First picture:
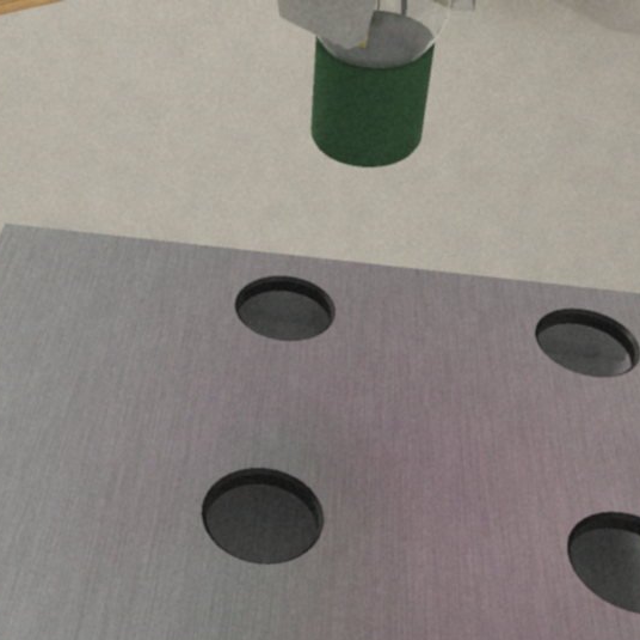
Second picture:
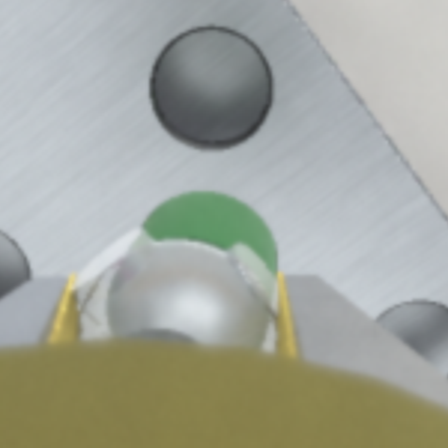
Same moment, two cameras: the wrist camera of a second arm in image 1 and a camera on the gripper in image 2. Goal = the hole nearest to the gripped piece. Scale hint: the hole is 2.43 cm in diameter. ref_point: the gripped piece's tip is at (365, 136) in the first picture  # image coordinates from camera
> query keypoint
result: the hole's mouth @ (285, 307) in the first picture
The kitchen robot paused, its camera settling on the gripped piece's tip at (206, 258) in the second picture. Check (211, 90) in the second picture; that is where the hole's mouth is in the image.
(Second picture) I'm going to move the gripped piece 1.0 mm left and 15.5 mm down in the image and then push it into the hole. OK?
Not yet. That move goes the wrong way. Swing the gripped piece's rear end 5° right, pivoting on its leading end. Move the gripped piece 1.0 mm left and 15.5 mm up in the image. Then slide it straight in.

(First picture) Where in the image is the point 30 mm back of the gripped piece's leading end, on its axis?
(378, 9)

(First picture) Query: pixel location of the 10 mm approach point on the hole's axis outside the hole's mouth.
(288, 277)

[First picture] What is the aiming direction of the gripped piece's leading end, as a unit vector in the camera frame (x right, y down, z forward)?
[0.03, 0.70, 0.71]

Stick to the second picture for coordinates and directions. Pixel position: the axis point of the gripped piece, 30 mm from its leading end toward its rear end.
(180, 334)

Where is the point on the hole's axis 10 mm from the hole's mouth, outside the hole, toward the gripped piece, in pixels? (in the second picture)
(209, 100)

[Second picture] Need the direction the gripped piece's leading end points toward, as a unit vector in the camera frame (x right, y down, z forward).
[0.12, -0.41, 0.90]

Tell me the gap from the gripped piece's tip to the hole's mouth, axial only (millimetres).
58.1 mm

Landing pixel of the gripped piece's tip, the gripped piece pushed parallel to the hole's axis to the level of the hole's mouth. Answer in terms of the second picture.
(216, 161)

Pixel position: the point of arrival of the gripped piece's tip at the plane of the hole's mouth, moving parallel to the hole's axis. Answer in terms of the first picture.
(332, 335)
